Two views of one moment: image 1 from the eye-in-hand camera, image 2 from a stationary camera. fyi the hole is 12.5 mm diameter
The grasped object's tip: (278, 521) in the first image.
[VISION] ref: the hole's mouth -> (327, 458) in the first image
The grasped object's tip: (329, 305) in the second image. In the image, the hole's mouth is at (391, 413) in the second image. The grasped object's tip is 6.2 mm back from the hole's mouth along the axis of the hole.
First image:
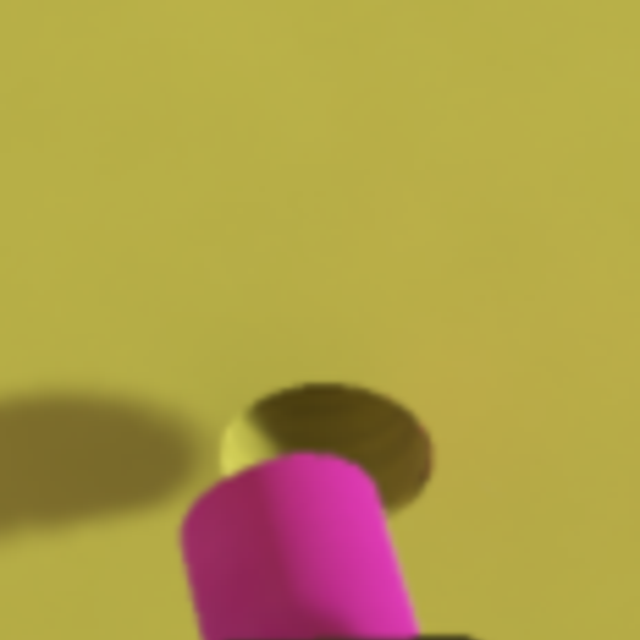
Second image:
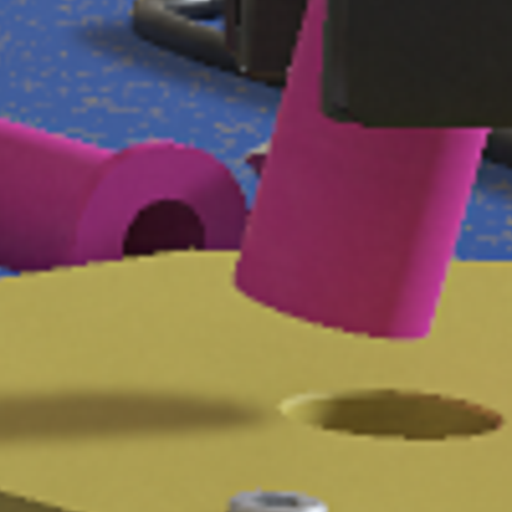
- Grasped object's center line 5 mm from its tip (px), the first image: (300, 605)
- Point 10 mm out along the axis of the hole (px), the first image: (340, 612)
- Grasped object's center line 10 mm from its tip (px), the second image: (373, 152)
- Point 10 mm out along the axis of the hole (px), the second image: (399, 253)
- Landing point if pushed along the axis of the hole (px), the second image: (325, 403)
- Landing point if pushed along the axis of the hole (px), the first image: (272, 428)
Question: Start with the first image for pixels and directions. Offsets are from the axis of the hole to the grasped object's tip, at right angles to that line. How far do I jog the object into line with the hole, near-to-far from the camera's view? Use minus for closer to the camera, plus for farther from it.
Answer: +2.7 mm
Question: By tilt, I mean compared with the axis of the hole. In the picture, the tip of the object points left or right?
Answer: left
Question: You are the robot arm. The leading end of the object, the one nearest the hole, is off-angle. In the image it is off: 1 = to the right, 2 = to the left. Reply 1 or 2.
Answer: 2
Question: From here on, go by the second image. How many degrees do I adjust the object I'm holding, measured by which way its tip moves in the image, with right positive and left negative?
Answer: 12°
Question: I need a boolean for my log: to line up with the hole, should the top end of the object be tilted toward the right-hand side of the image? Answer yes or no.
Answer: no
